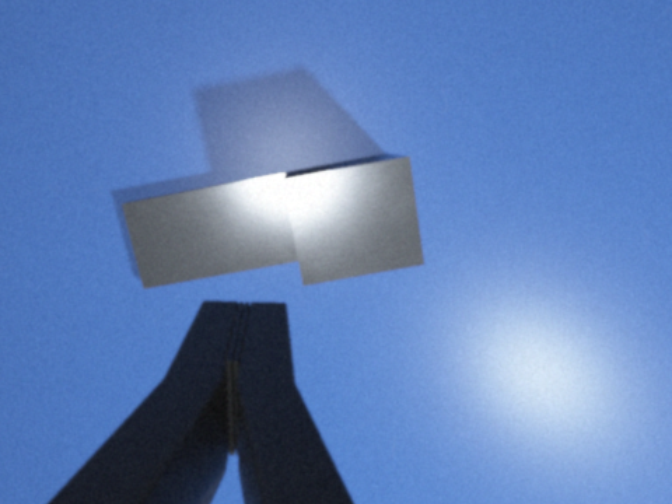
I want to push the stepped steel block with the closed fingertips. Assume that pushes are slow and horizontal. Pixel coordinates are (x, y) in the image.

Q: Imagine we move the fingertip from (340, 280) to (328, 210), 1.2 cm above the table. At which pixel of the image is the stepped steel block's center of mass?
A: (317, 217)

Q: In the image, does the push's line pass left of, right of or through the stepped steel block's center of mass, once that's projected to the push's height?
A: Right of it

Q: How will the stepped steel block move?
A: It slides, and turns counterclockwise by about 5° (seen from above).
